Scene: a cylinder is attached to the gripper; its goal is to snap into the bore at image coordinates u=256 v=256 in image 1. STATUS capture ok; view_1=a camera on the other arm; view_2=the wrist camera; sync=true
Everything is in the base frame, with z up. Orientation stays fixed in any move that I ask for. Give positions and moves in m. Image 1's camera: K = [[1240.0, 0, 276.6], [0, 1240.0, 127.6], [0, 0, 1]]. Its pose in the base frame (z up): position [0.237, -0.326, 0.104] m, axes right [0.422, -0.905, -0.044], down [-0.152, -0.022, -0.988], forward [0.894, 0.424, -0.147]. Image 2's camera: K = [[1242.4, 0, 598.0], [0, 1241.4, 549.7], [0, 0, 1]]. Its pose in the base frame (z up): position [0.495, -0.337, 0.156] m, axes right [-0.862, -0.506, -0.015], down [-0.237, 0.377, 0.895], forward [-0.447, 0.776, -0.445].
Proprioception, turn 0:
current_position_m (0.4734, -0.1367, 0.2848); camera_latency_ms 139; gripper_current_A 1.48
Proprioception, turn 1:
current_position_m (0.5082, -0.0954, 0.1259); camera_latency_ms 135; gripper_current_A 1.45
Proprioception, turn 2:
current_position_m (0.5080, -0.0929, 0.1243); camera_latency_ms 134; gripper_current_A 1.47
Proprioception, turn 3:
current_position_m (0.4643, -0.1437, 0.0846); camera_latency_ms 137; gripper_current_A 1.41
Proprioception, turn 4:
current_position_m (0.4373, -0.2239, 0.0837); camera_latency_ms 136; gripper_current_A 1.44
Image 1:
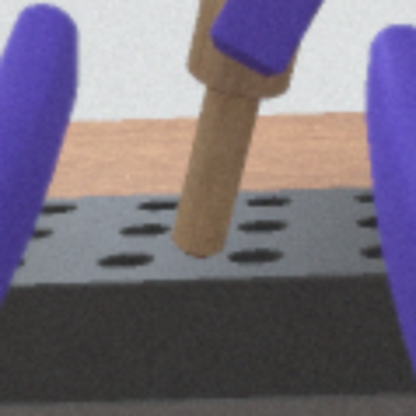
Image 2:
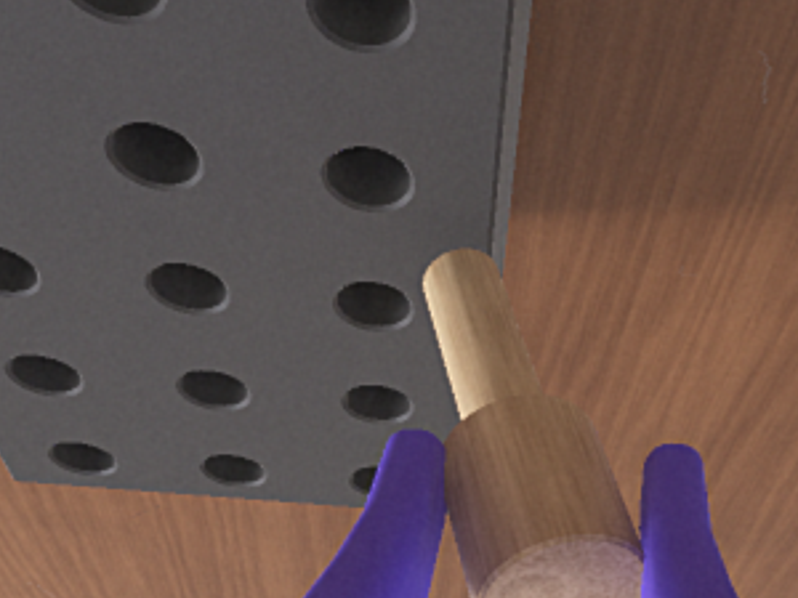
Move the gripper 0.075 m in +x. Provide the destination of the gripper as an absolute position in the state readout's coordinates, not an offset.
(0.5123, -0.2239, 0.0837)

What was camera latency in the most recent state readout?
136 ms

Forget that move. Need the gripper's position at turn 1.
(0.5082, -0.0954, 0.1259)

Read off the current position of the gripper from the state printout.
(0.4373, -0.2239, 0.0837)
